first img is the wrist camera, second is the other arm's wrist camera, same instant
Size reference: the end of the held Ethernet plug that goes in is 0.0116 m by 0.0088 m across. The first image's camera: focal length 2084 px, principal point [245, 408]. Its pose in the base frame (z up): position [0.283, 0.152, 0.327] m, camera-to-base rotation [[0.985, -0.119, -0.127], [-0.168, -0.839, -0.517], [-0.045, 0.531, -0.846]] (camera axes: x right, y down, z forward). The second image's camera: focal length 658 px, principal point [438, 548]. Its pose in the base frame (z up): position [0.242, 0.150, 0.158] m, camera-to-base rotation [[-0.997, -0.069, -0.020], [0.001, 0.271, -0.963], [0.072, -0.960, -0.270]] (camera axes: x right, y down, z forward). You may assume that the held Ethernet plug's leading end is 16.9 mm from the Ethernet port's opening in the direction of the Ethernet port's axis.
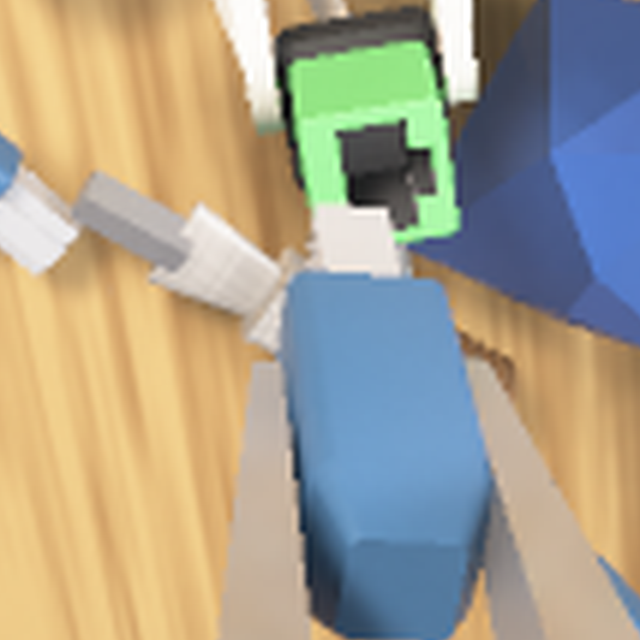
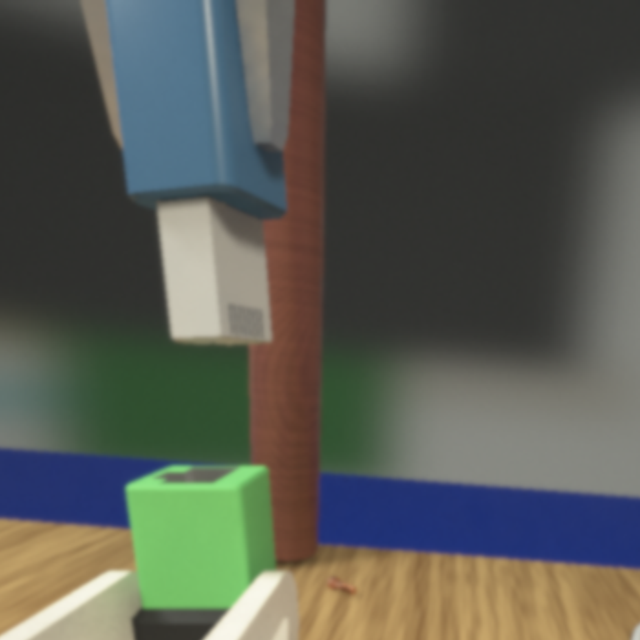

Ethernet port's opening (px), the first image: [378, 179]
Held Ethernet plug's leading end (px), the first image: [342, 260]
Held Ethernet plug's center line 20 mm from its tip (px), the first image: [362, 374]
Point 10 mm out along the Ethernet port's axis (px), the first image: [386, 223]
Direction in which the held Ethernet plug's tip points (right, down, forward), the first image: [-0.05, -0.54, 0.84]
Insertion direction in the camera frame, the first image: [-0.02, -0.51, 0.86]
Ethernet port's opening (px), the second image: [202, 475]
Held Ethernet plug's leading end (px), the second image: [224, 341]
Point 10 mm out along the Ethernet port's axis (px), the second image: [194, 397]
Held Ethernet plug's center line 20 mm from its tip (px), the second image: [208, 163]
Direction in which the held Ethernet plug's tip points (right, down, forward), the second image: [0.02, 0.97, 0.25]
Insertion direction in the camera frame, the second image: [0.00, 0.96, 0.28]
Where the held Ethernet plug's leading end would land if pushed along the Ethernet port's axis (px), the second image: [236, 475]
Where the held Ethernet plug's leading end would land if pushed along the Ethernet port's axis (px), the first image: [331, 184]

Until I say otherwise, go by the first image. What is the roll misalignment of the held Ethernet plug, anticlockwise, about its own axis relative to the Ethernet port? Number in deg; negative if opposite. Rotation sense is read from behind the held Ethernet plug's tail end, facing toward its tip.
-16

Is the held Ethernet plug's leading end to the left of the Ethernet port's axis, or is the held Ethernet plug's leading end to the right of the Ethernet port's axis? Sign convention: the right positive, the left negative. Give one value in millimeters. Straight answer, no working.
-5
